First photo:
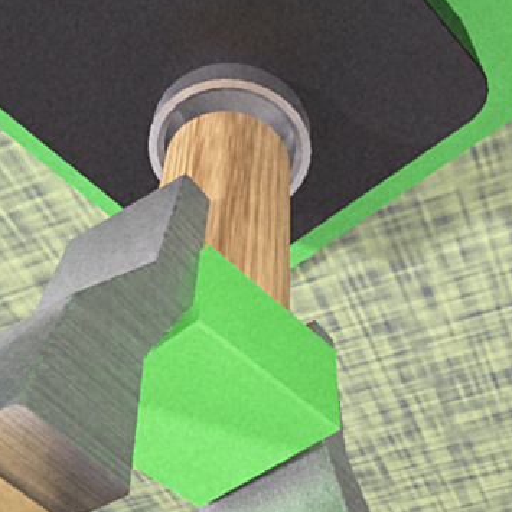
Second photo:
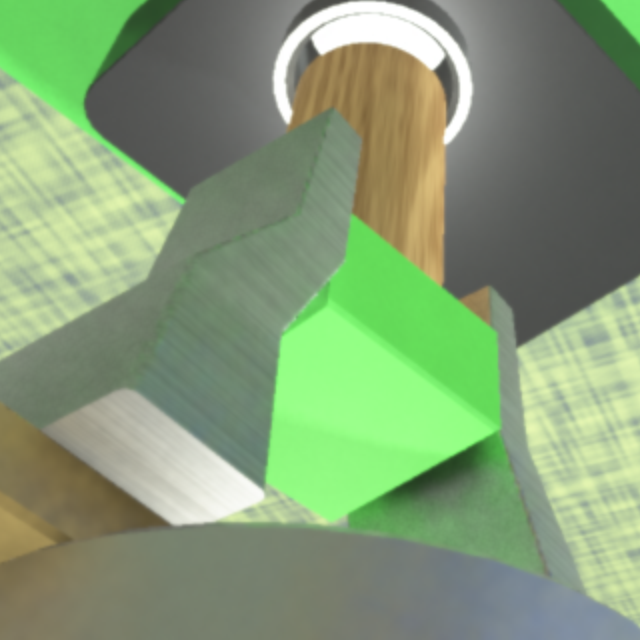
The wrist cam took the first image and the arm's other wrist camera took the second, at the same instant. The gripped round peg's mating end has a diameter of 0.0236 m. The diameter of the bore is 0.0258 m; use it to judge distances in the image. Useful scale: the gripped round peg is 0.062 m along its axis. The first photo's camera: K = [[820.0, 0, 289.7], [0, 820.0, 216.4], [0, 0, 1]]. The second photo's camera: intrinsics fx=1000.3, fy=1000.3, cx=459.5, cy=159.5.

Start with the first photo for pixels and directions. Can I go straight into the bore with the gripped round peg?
Yes. It's lined up and straight, so slide it straight in.
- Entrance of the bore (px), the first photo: [229, 152]
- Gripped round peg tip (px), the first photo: [228, 166]
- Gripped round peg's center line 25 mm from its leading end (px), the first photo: [218, 247]
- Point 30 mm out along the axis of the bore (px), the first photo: [219, 248]
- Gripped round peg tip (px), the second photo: [370, 106]
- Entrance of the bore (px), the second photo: [372, 90]
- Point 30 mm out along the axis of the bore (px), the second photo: [357, 207]
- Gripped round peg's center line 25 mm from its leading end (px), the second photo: [357, 206]
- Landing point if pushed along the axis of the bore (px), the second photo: [373, 90]
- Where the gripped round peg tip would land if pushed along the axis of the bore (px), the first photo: [229, 152]
